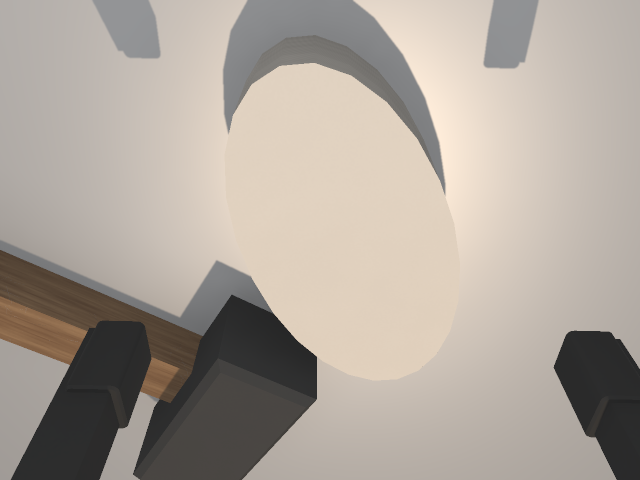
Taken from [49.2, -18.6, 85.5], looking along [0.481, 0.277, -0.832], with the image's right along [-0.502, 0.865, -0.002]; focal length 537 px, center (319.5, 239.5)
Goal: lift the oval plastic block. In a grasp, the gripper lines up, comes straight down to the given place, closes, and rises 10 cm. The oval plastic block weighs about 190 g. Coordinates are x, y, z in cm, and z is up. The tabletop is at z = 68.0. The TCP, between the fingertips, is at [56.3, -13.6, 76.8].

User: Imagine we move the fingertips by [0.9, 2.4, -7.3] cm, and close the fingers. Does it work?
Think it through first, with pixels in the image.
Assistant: Open fingertips: [258, 236] and [515, 242]
Their height above the table: 1.6 cm
Way in: a finger hits the oval plastic block at [253, 273].
Answer: No
